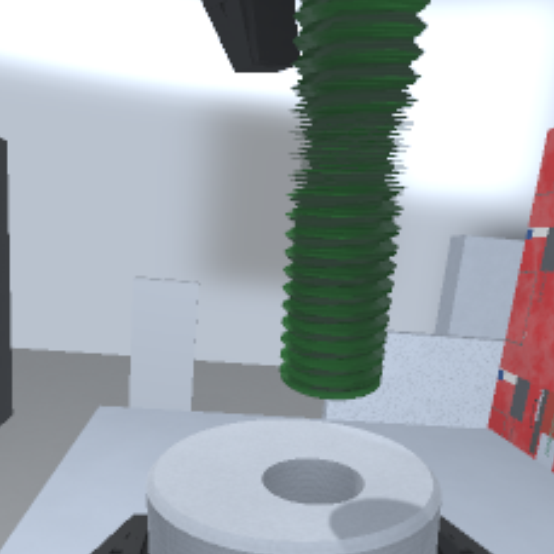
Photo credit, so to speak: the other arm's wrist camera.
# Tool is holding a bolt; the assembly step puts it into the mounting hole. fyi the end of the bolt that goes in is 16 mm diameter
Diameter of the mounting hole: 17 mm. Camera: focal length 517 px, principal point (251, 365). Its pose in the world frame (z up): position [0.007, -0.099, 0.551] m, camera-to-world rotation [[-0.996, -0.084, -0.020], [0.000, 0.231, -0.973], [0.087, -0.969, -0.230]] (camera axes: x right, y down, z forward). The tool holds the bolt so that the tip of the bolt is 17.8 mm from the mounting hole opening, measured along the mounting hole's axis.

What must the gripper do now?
Swing the bolt's rear end 2 degrees left and 9 degrees to the far side, pivoting on its leading end. Shift the bolt 2.2 mm left and 1.6 mm to the far side. Then slide it straight in.
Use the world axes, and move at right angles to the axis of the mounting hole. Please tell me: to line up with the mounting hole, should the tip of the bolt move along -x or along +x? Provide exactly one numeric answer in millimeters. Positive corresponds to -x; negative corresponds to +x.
-1.9
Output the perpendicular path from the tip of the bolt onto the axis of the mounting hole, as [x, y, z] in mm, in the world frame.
[1.9, -1.9, -0.2]
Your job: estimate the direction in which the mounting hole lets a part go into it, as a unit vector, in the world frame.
[-0.09, -0.01, -1.00]
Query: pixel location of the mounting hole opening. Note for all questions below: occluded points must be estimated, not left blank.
(312, 479)
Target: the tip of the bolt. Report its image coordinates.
(329, 378)
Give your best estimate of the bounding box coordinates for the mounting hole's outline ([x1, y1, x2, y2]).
[262, 458, 364, 504]
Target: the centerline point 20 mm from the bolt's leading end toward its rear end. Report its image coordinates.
(340, 248)
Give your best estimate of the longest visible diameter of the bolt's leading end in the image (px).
95 px
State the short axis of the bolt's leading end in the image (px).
38 px
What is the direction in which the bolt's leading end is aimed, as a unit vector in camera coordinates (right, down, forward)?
[-0.02, 0.92, 0.39]
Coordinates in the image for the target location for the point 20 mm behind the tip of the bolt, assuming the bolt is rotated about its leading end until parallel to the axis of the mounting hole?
(334, 246)
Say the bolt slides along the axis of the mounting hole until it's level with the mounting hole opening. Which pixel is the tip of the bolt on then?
(325, 484)
